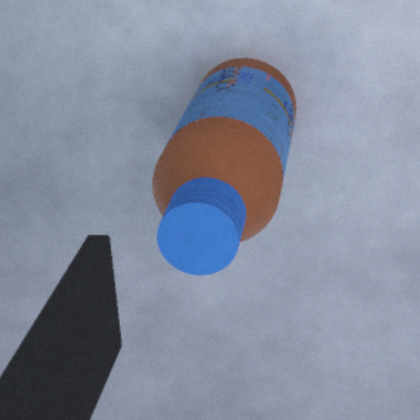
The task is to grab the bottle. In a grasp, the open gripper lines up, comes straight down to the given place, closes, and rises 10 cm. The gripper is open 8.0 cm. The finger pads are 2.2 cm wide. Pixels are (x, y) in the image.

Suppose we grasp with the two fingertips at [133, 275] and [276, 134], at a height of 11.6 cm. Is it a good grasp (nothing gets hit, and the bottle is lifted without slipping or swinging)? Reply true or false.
true
